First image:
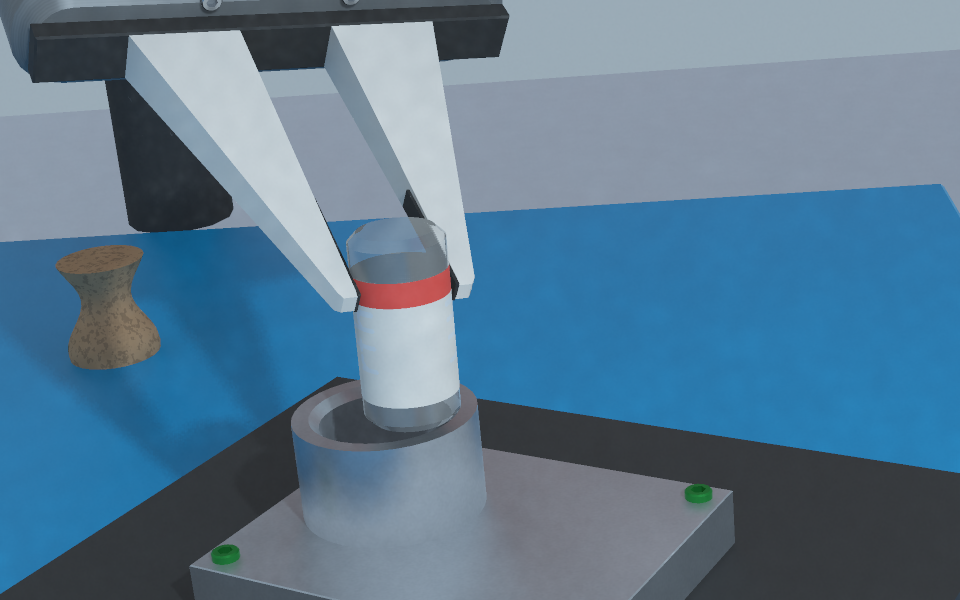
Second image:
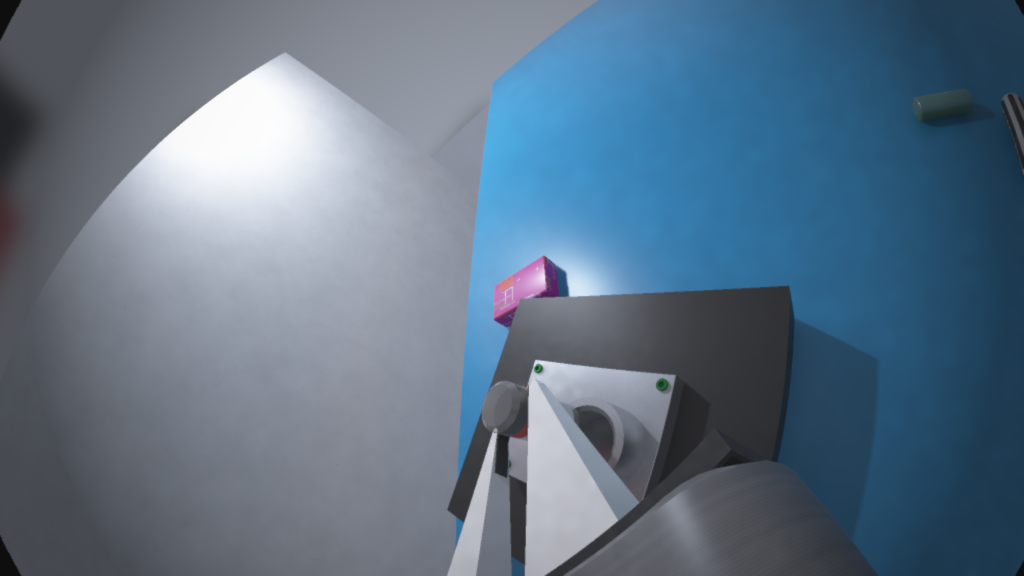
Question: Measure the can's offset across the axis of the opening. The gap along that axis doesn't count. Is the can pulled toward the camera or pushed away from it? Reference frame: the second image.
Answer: pushed
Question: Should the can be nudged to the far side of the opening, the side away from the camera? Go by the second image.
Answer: No
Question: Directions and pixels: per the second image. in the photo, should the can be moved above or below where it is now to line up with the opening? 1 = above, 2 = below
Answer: 2
